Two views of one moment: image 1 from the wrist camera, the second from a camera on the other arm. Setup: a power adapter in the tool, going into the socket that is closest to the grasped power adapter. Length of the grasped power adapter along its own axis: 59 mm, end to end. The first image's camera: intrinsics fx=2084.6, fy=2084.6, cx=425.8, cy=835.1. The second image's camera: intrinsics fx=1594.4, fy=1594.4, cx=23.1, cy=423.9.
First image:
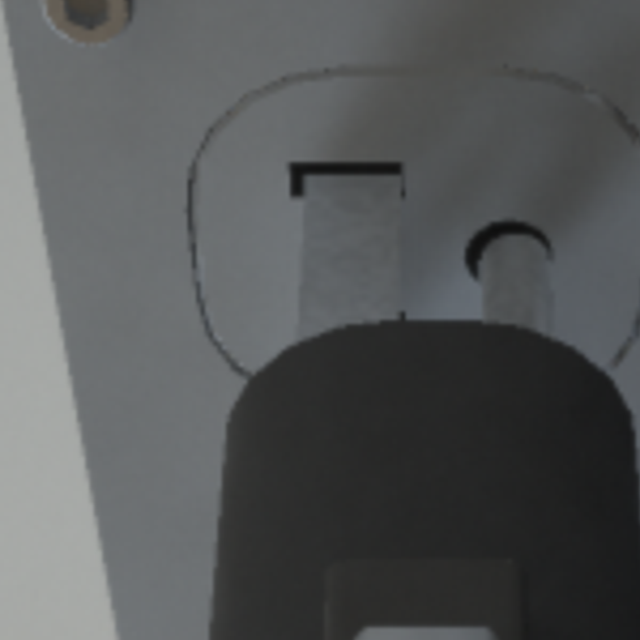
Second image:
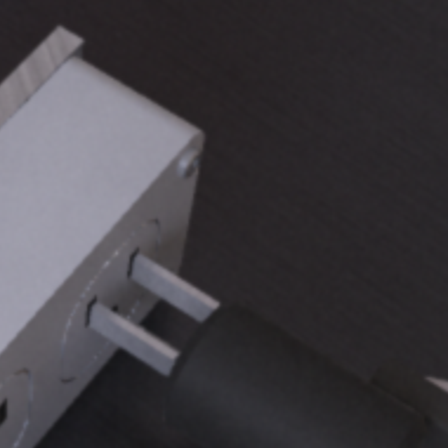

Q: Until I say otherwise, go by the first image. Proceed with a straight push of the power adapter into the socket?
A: Yes. It's lined up and straight, so push it straight in.
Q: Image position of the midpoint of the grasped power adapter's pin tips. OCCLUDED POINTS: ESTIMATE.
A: [430, 257]
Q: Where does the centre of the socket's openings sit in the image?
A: [423, 256]
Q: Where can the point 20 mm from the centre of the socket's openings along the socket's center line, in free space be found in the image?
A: [423, 460]
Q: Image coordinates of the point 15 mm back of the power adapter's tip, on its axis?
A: [430, 407]
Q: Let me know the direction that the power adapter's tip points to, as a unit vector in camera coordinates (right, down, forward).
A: [0.00, -0.81, 0.58]
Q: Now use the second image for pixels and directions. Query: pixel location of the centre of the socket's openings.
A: [110, 302]
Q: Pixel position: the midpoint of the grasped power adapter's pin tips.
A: [110, 304]
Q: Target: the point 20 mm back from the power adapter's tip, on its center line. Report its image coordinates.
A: [203, 363]
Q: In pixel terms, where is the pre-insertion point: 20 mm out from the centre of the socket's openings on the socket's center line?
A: [202, 361]
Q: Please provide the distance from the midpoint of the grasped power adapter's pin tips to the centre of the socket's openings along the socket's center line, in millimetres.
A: 0
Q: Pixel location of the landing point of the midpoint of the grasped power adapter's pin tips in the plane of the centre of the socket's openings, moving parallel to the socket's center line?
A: [110, 303]
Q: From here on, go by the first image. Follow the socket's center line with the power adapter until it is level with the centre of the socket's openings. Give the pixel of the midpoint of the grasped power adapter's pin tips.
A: [430, 256]
